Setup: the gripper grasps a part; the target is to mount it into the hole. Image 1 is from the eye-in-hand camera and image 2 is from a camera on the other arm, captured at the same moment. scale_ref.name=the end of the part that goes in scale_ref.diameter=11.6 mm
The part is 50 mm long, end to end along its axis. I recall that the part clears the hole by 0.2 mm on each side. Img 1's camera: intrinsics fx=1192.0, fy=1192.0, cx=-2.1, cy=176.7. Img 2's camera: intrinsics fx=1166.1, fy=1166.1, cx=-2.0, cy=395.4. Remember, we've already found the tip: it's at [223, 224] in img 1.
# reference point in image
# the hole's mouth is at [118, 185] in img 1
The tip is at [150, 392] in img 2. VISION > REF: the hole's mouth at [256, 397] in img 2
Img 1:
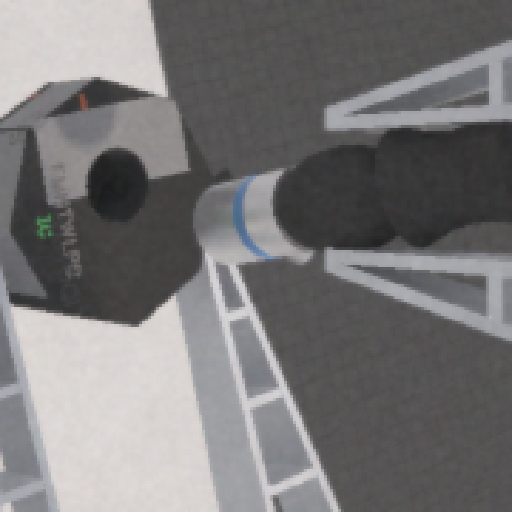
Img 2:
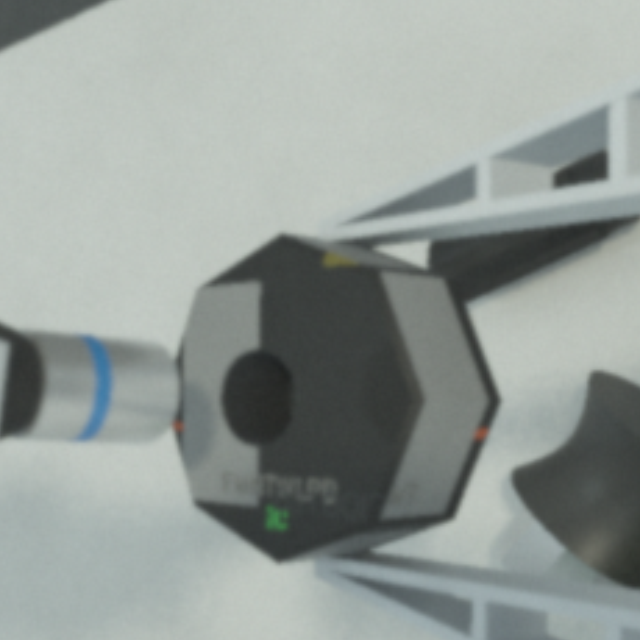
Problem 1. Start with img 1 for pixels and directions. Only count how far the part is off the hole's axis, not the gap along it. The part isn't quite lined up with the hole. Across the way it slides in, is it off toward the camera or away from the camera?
away
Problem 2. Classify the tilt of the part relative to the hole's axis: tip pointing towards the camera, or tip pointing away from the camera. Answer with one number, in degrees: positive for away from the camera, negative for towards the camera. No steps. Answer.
0
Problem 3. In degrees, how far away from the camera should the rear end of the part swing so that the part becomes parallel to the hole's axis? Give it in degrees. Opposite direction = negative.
0
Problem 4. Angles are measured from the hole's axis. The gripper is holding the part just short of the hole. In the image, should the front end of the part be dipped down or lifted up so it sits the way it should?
up
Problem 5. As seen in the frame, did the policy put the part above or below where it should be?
Below
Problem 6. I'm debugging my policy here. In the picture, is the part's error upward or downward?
Downward
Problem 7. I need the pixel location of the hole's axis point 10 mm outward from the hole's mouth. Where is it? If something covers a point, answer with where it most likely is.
[156, 185]
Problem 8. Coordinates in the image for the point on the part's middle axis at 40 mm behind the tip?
[453, 178]
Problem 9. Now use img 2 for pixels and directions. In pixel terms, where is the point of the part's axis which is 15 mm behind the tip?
[30, 384]
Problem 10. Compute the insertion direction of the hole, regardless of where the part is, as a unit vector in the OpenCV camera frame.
[0.81, 0.01, 0.58]
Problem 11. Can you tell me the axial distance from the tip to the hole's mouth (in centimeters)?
2.36 cm
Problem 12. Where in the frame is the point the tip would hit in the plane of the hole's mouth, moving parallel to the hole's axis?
[292, 394]
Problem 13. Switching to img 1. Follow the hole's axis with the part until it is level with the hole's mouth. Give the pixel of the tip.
[126, 220]
